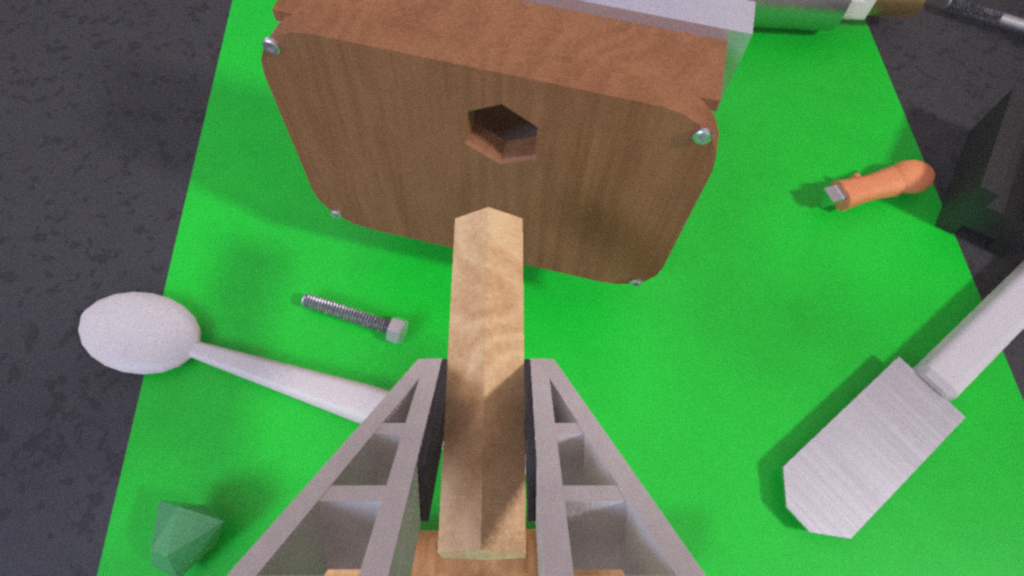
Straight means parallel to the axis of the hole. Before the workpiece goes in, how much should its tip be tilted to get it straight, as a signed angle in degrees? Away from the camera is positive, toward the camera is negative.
-4°
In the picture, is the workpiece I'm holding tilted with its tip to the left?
Yes
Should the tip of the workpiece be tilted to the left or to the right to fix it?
The tip should be tilted to the right.
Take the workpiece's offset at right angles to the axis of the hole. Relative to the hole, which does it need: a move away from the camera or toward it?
toward
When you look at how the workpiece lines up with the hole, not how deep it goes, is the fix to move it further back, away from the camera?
No
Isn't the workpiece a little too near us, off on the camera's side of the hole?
No
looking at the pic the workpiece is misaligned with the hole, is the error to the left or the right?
to the right
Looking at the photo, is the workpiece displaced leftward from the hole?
No
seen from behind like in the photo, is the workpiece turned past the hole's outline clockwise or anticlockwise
anticlockwise
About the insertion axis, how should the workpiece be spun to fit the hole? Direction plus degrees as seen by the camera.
CW 2°
